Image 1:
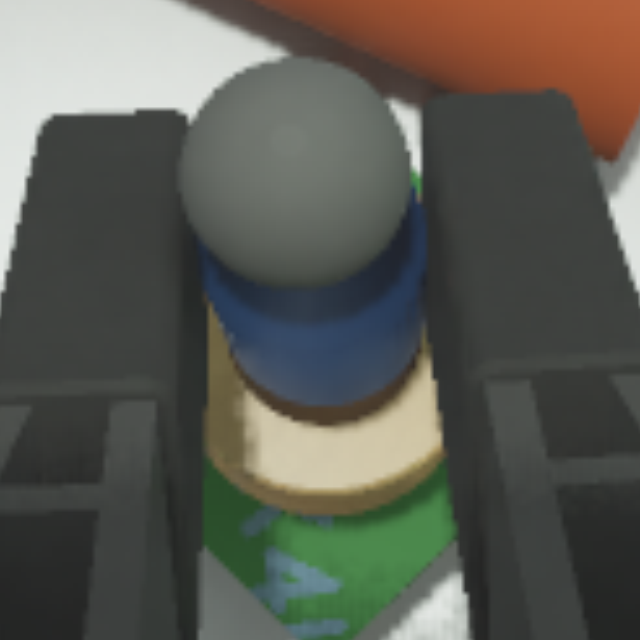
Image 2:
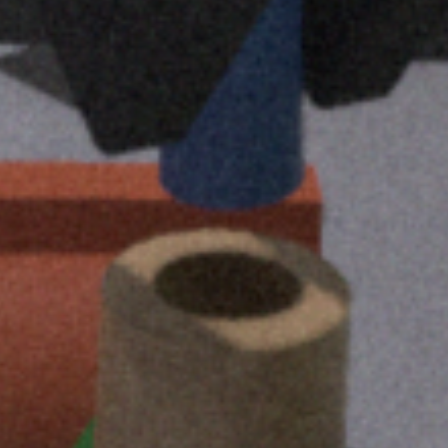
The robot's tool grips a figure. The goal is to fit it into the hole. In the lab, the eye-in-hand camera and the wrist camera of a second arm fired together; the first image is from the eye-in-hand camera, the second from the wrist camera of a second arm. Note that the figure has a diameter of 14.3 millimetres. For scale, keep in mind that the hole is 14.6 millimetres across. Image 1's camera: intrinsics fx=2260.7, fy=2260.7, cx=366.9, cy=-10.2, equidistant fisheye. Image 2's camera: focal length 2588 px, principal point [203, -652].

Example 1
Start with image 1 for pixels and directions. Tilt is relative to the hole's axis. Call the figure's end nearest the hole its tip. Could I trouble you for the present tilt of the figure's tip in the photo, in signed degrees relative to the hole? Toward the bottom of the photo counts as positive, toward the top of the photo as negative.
+4°
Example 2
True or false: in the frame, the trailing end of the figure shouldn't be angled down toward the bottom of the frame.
False
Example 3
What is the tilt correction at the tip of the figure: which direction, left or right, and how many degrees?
Left, 2°
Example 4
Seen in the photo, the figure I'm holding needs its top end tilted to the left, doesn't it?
No
